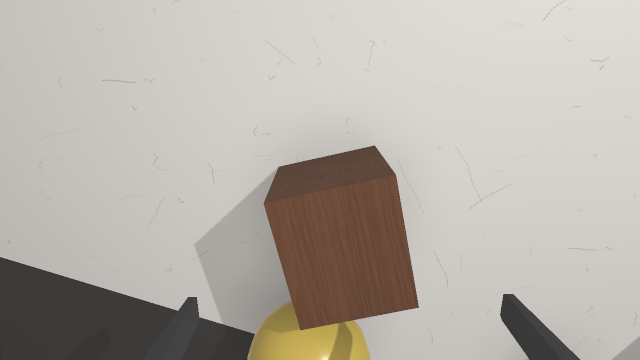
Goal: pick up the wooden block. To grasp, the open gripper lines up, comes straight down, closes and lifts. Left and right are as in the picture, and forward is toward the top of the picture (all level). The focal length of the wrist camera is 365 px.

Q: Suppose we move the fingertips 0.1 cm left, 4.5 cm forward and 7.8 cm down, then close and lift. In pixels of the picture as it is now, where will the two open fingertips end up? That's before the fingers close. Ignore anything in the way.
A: (234, 140) and (440, 138)

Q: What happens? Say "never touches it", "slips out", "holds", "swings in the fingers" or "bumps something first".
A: never touches it
